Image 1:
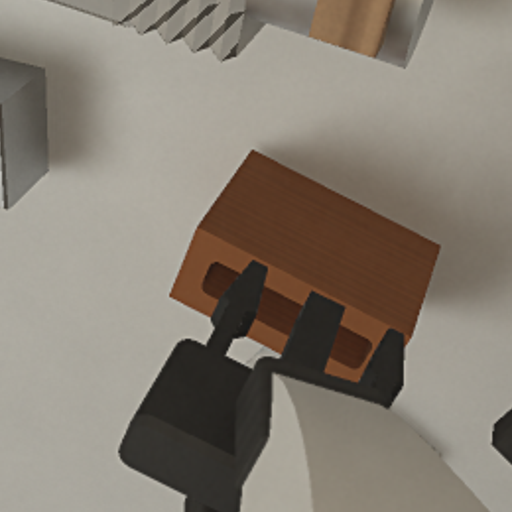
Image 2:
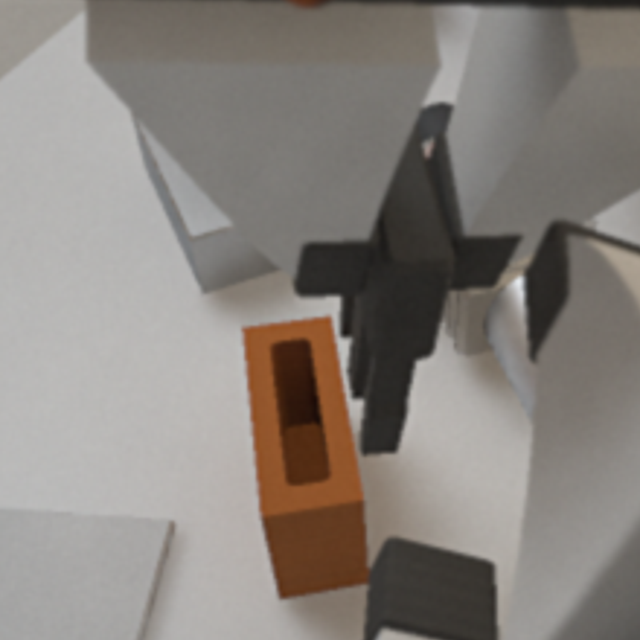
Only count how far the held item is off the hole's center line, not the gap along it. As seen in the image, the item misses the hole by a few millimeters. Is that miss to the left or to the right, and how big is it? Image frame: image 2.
To the right, 11.7 mm
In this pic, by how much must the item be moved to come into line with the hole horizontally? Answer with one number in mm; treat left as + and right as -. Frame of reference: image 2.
+11.7 mm
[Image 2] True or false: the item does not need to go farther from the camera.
False
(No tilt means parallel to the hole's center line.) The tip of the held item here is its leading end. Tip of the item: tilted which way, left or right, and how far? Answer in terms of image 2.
7° to the left
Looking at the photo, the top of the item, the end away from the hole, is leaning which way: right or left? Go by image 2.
right
